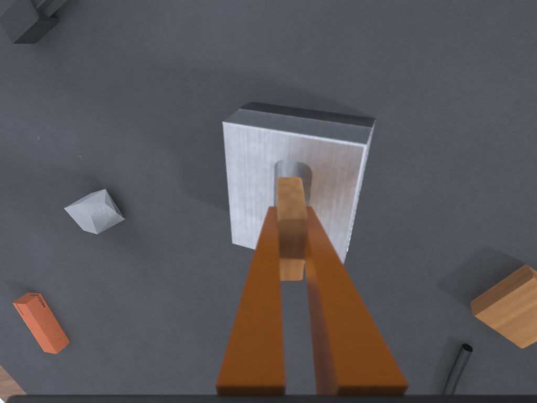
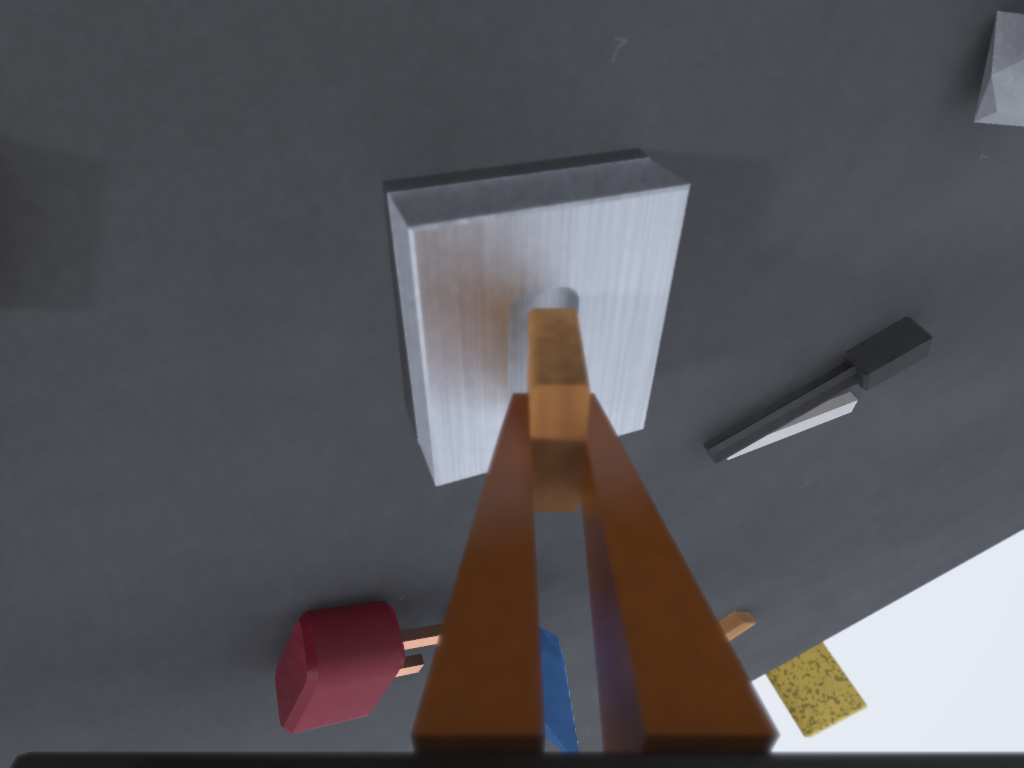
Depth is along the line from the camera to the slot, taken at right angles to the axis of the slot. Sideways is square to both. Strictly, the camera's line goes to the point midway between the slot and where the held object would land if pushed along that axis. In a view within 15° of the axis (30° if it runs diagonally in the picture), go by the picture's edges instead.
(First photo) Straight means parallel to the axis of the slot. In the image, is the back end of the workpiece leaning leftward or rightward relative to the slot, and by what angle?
Rightward, 20°

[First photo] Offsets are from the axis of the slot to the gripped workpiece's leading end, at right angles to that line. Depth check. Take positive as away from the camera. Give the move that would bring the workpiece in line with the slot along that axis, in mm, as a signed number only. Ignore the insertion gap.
-1.0

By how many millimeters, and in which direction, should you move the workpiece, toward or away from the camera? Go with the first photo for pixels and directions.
1.0 mm toward the camera
